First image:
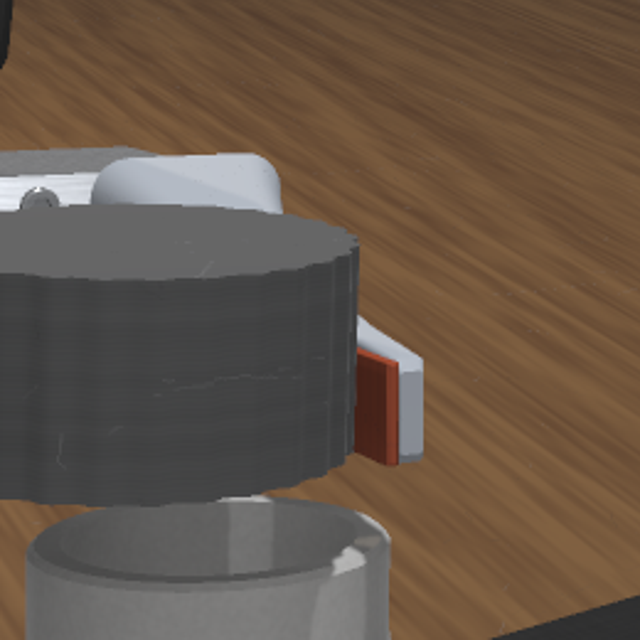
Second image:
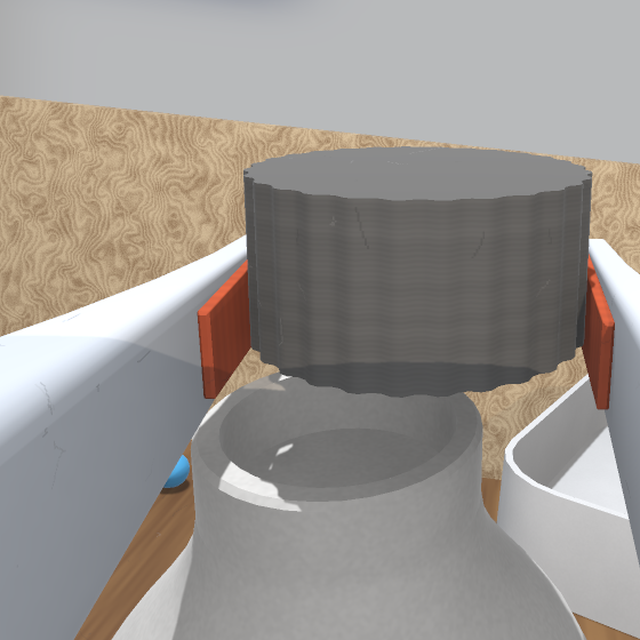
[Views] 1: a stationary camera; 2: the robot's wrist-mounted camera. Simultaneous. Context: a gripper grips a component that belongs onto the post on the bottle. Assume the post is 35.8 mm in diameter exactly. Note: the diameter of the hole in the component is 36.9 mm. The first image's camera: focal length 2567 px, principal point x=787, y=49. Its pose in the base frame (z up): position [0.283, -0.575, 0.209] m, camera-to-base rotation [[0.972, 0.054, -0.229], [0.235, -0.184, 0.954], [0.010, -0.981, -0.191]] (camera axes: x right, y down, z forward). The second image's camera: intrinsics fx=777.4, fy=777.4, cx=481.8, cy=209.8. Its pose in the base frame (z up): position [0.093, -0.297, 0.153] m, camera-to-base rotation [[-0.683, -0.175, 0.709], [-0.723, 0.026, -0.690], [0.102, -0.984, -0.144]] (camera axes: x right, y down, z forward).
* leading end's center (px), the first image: x=134, y=447
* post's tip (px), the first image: x=210, y=536
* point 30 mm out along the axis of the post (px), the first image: x=212, y=240
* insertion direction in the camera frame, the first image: [-0.02, 1.00, 0.07]
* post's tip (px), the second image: x=341, y=419
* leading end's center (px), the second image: x=420, y=325
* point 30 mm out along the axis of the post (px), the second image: x=335, y=187
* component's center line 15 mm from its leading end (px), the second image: x=420, y=211
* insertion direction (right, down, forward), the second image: [-0.02, 0.97, 0.24]
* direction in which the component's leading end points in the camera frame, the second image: [-0.02, 0.98, 0.20]
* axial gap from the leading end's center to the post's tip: 11 mm
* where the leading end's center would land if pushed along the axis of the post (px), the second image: x=420, y=403
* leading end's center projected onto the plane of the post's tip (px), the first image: x=133, y=559

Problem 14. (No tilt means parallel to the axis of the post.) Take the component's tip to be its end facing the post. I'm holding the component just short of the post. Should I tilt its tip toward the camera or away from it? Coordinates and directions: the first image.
Toward the camera.

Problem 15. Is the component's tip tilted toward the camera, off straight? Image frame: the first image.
No.

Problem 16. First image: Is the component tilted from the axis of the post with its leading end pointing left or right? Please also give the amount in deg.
1° left

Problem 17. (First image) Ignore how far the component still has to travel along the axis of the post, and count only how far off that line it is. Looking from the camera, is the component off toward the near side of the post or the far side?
Near side

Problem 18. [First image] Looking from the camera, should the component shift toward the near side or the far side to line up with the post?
Far side

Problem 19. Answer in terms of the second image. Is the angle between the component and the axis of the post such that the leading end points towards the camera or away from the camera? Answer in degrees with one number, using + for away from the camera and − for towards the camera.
-2

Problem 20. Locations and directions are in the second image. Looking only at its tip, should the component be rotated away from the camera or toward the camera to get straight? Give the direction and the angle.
Away from the camera, 2°

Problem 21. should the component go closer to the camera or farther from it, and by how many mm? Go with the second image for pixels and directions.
closer to the camera, 3 mm
